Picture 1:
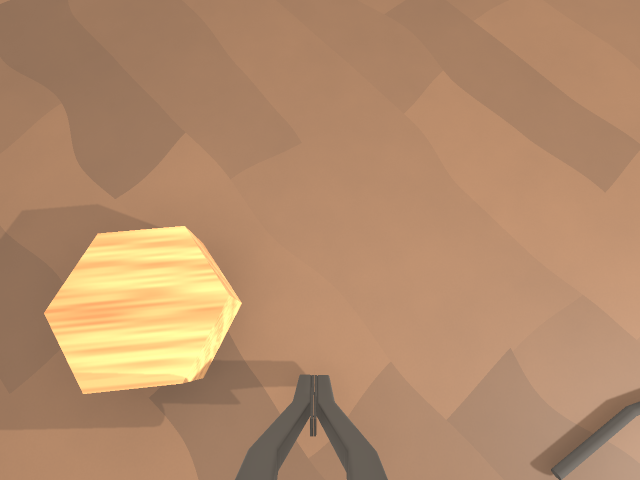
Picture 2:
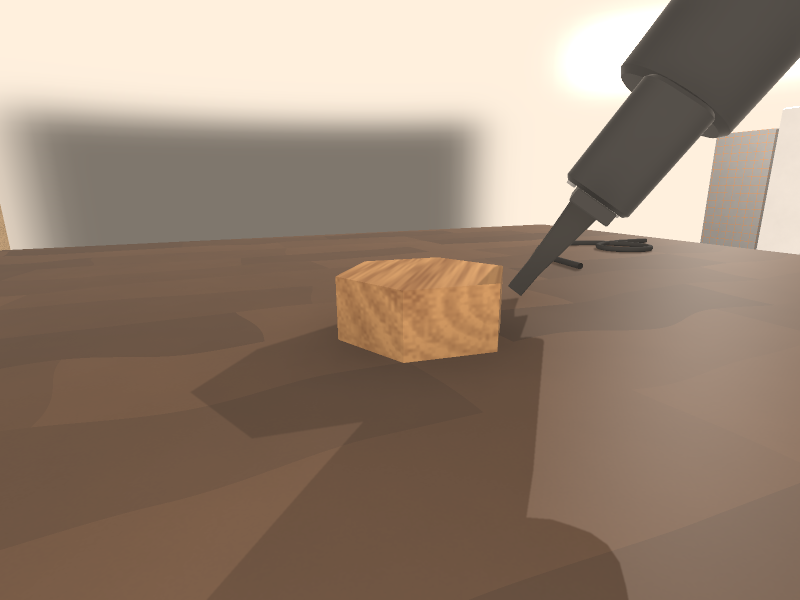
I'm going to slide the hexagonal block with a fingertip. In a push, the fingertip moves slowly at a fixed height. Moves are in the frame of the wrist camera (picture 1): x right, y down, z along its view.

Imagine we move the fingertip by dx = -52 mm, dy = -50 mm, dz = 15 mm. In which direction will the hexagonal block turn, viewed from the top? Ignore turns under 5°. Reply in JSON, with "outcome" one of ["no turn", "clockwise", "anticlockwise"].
{"outcome": "anticlockwise"}
